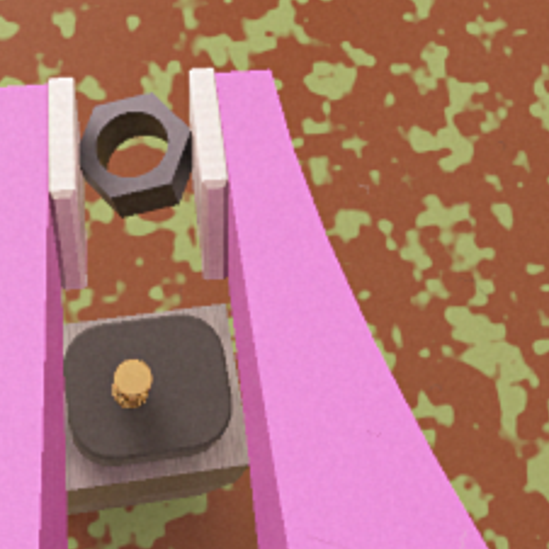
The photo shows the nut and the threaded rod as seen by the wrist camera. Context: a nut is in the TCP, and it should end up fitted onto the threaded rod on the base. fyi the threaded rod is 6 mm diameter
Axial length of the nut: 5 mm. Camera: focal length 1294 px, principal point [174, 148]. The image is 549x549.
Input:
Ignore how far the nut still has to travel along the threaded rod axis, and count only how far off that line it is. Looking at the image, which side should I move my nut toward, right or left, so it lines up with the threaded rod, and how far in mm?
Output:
Right, 2.6 mm

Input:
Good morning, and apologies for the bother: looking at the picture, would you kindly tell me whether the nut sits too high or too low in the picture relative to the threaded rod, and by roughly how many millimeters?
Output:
Too high, by 2.3 mm

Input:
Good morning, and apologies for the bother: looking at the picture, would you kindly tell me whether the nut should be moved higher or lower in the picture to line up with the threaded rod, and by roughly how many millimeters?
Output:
Lower, by 2.3 mm

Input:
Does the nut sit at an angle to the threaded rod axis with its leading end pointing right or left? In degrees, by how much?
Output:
14° right

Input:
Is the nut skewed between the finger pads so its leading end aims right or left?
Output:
right
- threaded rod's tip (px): [133, 377]
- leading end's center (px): [142, 167]
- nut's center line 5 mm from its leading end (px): [132, 144]
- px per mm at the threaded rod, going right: 6.3

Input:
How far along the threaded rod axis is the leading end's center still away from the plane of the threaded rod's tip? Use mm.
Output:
Can't tell exactly when looking along the axis: about 70 to 92 mm. A look from the side would help.
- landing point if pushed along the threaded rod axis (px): [117, 362]
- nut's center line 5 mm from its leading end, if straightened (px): [144, 148]
